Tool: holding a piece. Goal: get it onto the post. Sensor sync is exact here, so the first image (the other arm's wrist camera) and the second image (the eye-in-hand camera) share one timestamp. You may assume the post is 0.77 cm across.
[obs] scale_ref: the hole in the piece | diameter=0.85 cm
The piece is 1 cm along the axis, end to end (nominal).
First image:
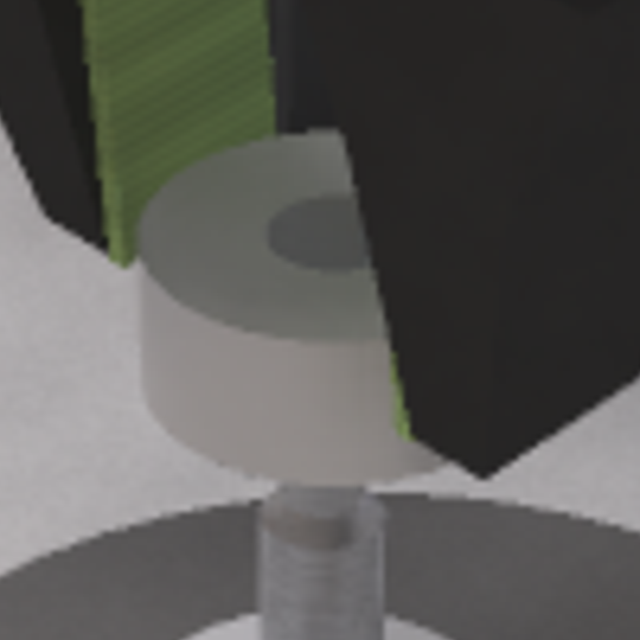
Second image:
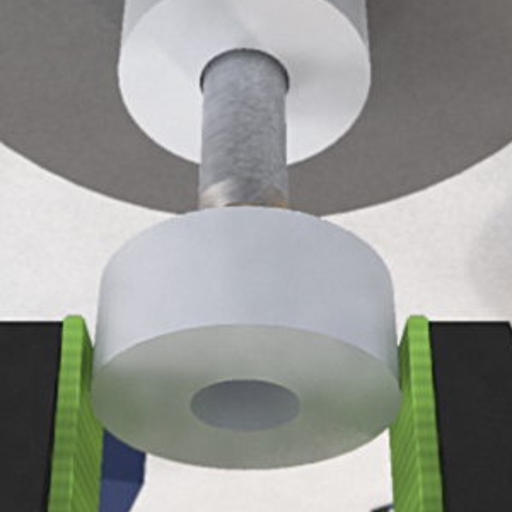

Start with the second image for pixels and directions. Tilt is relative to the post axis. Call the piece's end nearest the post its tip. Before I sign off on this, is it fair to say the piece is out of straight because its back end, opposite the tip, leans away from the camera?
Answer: Yes
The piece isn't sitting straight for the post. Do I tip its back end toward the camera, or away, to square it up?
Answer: Toward
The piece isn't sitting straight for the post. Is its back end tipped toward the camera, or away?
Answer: Away
